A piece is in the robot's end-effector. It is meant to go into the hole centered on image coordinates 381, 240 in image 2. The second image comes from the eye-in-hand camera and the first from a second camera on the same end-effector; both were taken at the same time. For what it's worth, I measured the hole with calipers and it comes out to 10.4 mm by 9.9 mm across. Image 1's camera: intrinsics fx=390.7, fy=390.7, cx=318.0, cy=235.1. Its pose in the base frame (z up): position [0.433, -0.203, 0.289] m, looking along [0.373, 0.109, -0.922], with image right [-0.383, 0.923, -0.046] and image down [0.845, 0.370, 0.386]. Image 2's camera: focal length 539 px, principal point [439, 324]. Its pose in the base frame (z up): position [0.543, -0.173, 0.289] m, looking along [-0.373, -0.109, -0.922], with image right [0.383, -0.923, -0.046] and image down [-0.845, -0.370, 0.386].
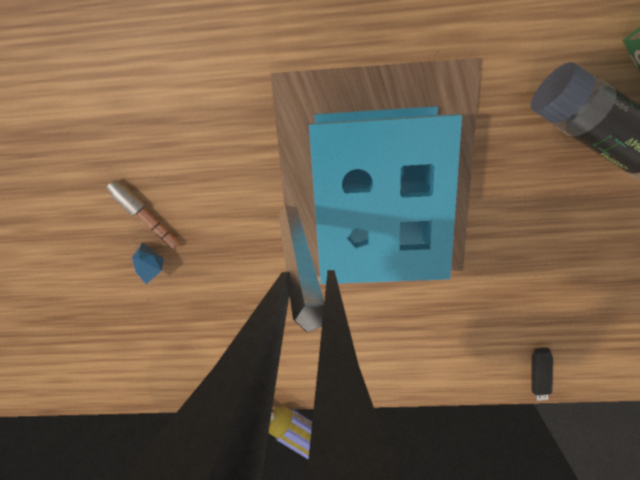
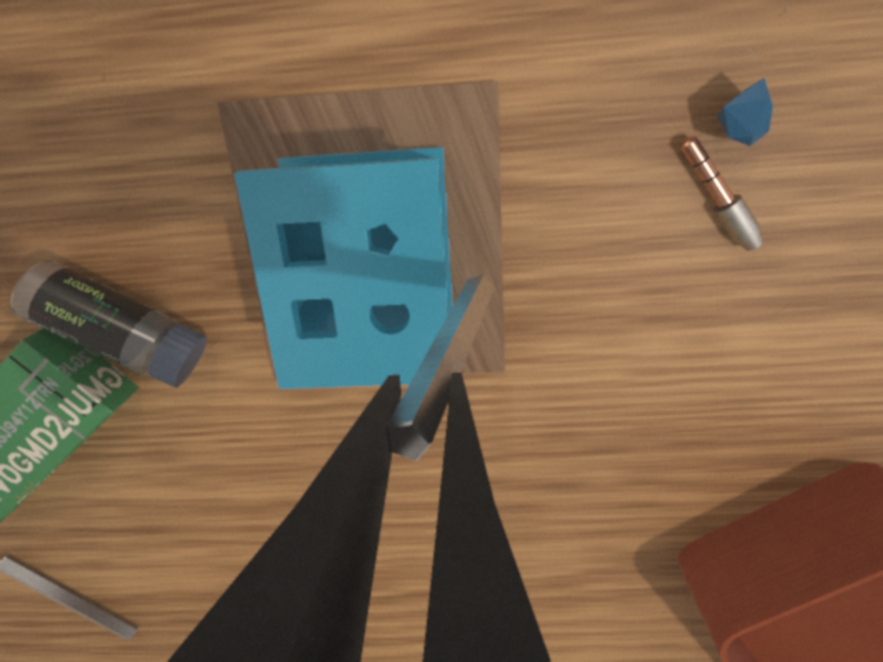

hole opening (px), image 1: [359, 238]
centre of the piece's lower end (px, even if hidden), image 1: [288, 213]
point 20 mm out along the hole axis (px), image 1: [361, 257]
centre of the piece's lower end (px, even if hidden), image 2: [480, 286]
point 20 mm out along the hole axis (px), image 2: [371, 257]
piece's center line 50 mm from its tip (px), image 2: [446, 357]
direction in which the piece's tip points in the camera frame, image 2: [0.23, -0.40, 0.89]
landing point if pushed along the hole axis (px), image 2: [479, 281]
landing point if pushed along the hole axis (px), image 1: [290, 210]
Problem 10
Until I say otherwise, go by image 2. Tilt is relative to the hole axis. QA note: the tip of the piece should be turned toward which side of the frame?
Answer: Left
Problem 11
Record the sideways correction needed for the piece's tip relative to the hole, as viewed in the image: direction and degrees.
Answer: Left, 10°
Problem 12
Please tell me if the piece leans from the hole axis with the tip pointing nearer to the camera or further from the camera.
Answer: nearer
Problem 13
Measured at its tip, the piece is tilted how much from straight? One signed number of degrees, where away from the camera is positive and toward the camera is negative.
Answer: -4°
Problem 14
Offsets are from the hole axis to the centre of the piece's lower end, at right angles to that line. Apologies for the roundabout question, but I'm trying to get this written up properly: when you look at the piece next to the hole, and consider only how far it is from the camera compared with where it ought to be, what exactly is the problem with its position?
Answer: It's too far from the camera
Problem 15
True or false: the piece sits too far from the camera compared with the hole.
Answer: True
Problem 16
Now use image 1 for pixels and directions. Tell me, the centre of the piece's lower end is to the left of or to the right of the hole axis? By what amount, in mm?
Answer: left, 32.7 mm
